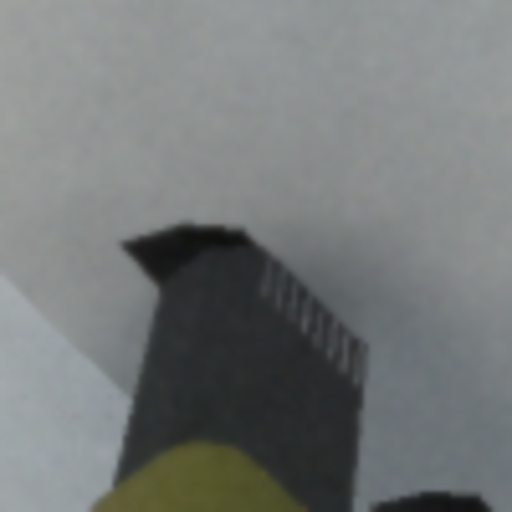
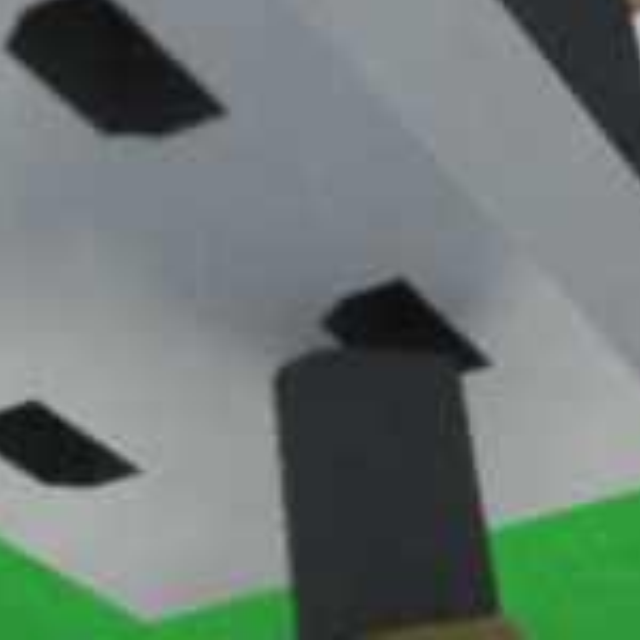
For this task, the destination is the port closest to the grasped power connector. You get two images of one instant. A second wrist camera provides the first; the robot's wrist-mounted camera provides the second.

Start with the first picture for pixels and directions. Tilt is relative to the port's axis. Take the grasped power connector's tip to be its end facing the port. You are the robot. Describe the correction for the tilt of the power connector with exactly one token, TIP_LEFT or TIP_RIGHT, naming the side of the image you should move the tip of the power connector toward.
TIP_LEFT
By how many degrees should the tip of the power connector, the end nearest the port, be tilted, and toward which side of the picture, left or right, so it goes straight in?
8° to the left
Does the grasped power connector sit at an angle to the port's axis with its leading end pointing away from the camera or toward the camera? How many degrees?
Away, 15°
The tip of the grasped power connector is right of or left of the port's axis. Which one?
Right
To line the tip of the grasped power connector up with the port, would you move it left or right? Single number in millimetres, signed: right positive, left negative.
-3.7
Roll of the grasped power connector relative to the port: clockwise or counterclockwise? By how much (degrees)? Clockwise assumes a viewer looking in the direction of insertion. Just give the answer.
Counterclockwise, 18°
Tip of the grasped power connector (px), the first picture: (275, 322)
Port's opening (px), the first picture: (225, 285)
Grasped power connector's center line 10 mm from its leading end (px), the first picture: (255, 448)
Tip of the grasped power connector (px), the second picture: (355, 364)
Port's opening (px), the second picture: (400, 338)
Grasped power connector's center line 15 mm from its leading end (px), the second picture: (384, 592)
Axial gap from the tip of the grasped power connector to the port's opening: 2.3 mm
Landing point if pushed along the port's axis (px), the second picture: (355, 336)
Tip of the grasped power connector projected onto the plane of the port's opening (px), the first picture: (275, 291)
